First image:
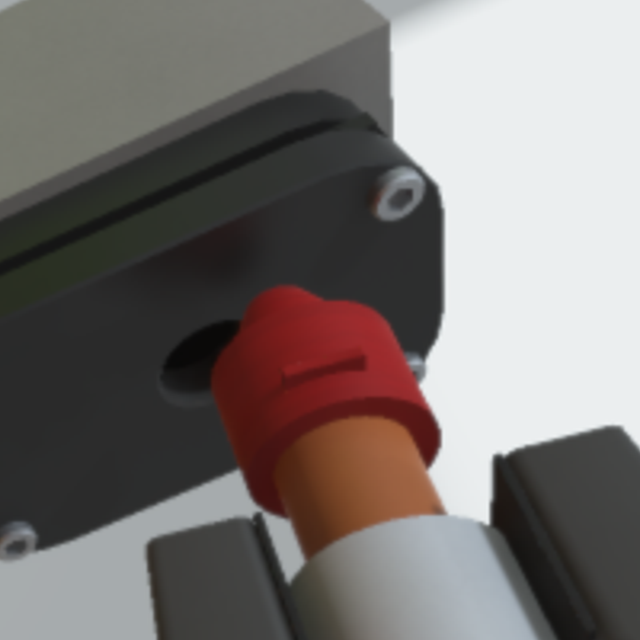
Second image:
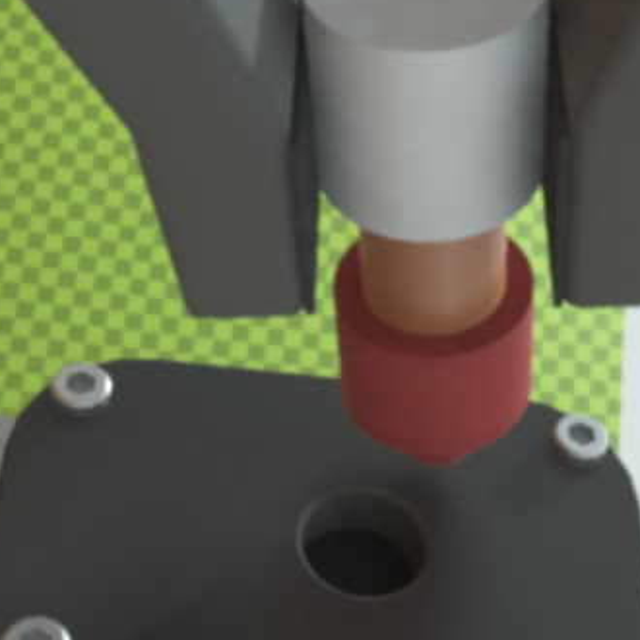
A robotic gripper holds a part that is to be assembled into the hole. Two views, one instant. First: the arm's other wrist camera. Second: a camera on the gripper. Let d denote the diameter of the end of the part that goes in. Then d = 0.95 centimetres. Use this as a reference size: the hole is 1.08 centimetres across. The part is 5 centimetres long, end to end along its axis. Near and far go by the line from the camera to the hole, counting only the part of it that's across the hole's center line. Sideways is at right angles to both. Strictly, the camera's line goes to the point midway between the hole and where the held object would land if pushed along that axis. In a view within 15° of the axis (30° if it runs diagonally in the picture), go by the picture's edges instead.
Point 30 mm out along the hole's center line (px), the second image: (427, 297)
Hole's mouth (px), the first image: (212, 364)
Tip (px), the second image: (437, 439)
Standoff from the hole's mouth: 4.1 mm
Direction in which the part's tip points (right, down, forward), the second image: [0.01, 0.76, 0.65]
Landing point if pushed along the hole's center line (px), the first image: (256, 284)
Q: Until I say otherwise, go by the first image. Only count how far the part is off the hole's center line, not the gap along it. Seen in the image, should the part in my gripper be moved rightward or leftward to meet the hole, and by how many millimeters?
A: Leftward, 8.0 mm
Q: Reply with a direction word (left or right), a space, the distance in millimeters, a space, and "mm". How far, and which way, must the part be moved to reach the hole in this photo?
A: left 8.0 mm
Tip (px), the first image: (277, 310)
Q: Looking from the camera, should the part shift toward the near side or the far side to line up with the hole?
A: Far side
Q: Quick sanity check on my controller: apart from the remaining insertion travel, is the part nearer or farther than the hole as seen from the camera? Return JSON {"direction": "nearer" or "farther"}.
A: {"direction": "nearer"}
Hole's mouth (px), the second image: (365, 540)
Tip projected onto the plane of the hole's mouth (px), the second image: (429, 468)
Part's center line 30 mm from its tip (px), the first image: (384, 558)
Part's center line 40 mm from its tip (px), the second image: (428, 84)
